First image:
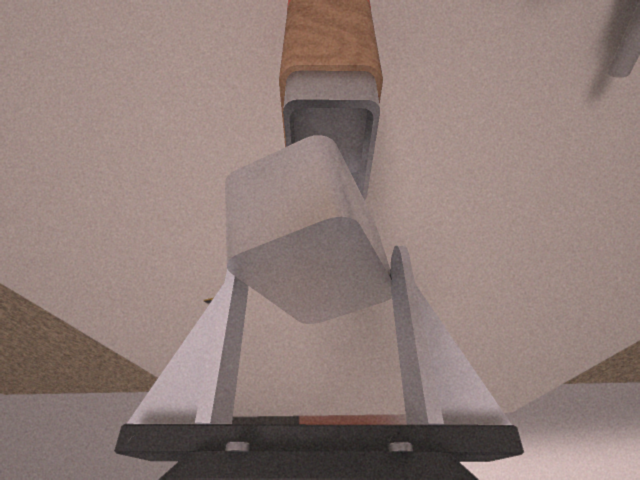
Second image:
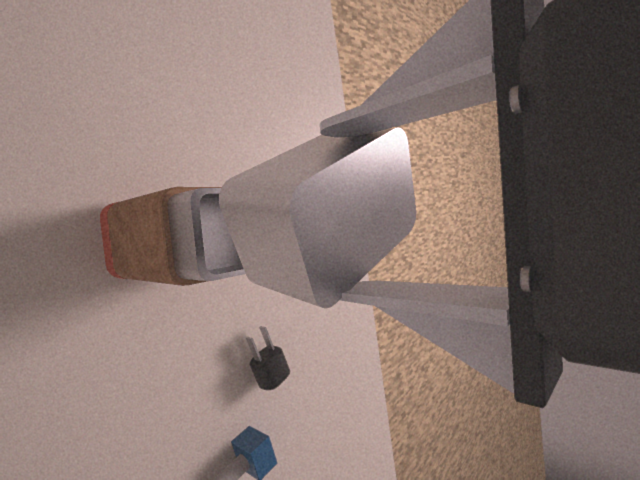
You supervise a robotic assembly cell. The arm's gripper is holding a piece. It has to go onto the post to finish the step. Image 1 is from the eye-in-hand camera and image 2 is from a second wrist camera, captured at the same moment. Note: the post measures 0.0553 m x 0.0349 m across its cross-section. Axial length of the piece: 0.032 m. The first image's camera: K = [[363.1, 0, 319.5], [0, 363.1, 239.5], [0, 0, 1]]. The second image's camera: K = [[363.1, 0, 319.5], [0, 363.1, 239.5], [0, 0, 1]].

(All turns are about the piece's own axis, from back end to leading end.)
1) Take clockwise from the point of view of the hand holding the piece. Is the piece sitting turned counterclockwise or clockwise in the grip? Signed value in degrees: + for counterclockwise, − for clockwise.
+23
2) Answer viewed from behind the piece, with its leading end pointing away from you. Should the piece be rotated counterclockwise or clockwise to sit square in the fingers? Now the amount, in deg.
23° clockwise
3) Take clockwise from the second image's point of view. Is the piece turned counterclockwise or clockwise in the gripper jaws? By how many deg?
23° counterclockwise
